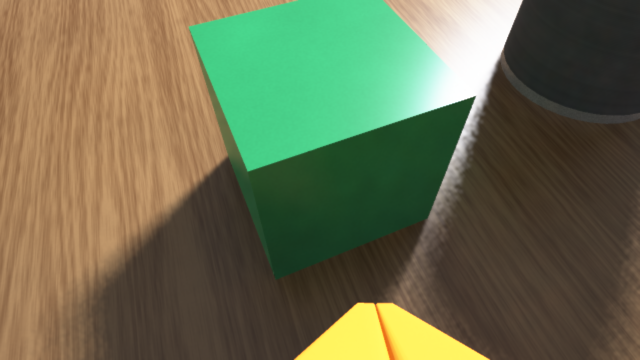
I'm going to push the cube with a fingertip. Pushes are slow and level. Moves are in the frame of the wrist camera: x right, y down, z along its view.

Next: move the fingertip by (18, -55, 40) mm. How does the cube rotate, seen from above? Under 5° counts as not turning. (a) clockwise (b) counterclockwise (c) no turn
b

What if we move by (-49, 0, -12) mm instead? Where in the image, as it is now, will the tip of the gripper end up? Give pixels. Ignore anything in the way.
(117, 359)

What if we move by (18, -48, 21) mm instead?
(432, 123)

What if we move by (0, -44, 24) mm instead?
(361, 141)
